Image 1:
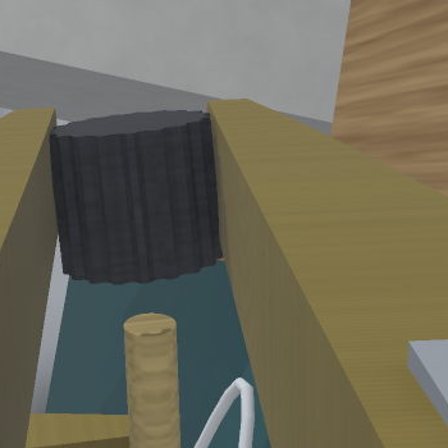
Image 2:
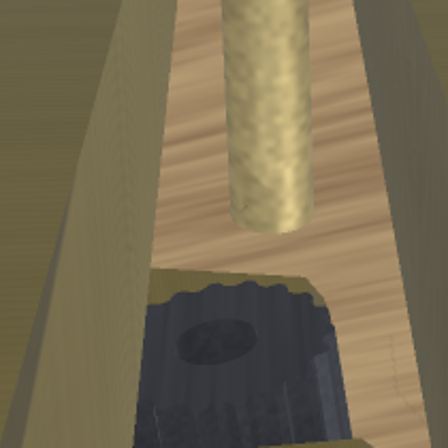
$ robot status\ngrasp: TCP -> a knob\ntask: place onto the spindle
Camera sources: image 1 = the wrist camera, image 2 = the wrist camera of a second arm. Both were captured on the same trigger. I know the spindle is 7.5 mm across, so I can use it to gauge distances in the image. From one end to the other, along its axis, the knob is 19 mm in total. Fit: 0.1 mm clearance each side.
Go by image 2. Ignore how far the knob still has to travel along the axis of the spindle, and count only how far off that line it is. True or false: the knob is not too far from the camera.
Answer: True
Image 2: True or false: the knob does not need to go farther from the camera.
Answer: False
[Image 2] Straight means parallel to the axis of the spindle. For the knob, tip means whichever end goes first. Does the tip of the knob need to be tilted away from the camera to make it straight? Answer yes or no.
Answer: no
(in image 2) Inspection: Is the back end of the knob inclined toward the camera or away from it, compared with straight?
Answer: The back end is inclined 3° toward the camera.
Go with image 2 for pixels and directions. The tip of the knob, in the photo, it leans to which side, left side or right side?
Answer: left
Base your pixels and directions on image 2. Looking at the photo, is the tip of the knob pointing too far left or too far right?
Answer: It's pointing too far left.
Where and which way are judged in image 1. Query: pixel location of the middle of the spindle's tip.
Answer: (149, 324)
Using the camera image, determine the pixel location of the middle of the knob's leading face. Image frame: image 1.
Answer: (142, 260)
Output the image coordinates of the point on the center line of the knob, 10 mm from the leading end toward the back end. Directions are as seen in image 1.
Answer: (134, 187)
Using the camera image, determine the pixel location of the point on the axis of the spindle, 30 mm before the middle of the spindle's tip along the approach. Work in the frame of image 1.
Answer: (140, 121)
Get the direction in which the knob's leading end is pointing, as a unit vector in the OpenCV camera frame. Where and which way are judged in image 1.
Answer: [0.11, 0.98, 0.14]
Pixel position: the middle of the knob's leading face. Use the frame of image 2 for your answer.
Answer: (216, 341)
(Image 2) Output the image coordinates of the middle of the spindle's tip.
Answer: (272, 212)
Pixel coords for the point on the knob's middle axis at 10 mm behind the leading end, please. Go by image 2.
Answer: (233, 436)
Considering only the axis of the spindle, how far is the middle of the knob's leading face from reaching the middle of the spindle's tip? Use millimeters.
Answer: 12.1 mm
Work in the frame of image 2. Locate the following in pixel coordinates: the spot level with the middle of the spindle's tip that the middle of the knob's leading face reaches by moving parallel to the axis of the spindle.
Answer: (210, 222)
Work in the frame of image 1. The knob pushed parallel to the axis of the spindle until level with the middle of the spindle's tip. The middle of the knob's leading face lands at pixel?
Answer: (146, 342)
